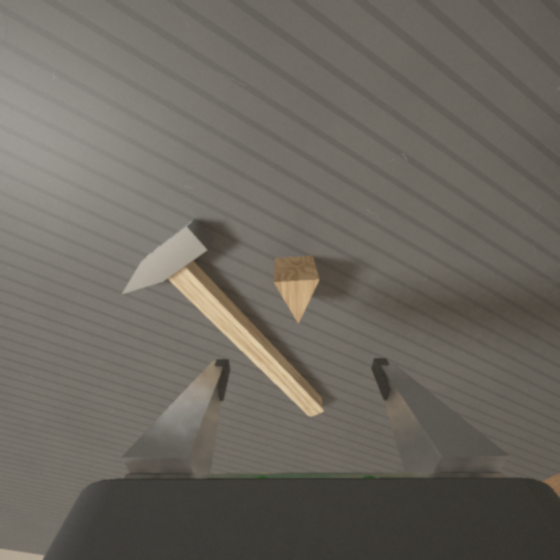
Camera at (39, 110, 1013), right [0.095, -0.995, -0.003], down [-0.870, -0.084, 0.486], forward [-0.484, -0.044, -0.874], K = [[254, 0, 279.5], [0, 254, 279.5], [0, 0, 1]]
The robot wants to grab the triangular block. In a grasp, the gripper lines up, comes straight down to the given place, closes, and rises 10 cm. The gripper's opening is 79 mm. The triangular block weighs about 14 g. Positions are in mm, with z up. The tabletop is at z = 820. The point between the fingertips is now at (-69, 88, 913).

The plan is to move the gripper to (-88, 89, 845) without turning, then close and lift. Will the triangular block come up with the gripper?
No

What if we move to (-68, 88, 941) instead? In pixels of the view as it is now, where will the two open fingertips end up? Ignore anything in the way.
(219, 410) and (391, 409)

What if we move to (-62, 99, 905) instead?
(212, 344) and (351, 343)

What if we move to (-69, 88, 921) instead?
(227, 376) and (377, 375)

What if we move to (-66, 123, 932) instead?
(149, 387) and (314, 386)
